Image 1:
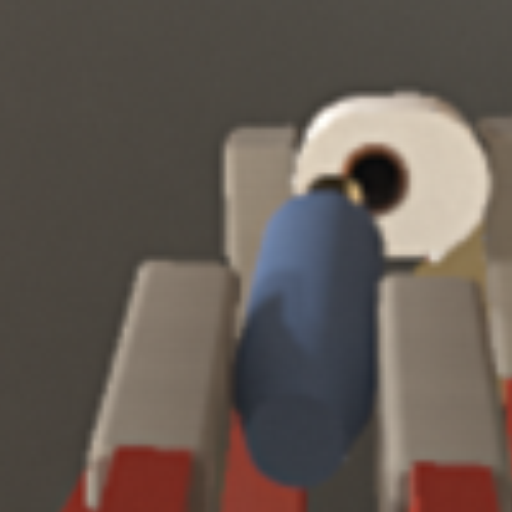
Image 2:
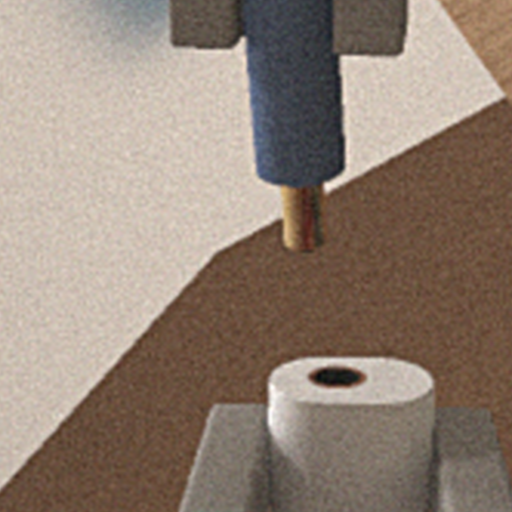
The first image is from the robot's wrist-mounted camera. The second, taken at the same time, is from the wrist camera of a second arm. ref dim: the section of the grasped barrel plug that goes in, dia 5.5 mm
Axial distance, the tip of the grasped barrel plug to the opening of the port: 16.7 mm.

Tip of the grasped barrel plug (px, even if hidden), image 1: (332, 196)
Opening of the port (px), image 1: (374, 179)
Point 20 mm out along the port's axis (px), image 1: (374, 210)
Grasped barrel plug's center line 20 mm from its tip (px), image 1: (316, 301)
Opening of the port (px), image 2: (337, 377)
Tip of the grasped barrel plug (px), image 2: (306, 244)
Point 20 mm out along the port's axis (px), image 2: (338, 221)
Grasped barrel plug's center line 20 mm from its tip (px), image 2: (296, 99)
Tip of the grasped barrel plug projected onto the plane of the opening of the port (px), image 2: (305, 373)
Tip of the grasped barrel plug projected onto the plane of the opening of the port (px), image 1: (336, 172)
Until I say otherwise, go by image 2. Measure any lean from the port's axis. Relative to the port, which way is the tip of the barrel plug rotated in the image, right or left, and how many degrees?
Right, 4 degrees
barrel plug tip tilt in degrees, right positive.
4
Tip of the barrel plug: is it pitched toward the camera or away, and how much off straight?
Away, 16°
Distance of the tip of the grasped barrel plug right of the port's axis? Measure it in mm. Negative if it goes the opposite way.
-4
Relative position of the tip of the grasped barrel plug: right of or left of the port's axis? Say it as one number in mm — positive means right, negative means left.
-4
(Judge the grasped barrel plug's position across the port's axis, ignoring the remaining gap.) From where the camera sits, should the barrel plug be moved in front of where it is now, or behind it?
in front
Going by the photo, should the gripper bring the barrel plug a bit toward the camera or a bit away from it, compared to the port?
A bit toward the camera, 1 mm.
